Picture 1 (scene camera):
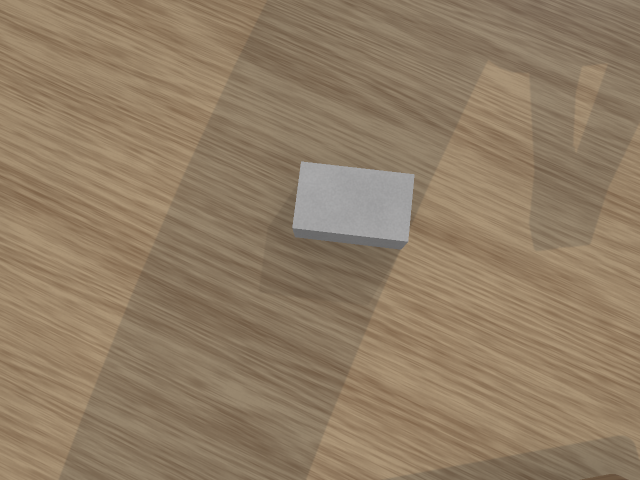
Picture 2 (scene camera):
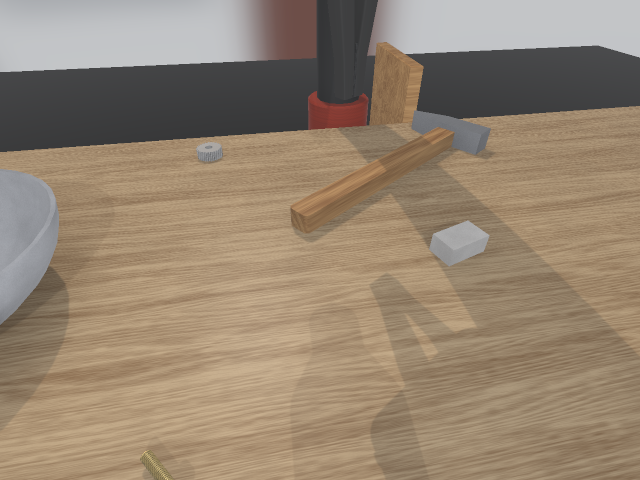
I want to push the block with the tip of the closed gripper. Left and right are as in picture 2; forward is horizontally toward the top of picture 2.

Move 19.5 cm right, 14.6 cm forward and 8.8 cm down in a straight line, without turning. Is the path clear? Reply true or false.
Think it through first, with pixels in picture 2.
Path of the gripper's tip: (348, 95) to (503, 131)
Height above the table: 11.3 cm to 2.5 cm
Nothing is in the way.
Answer: true
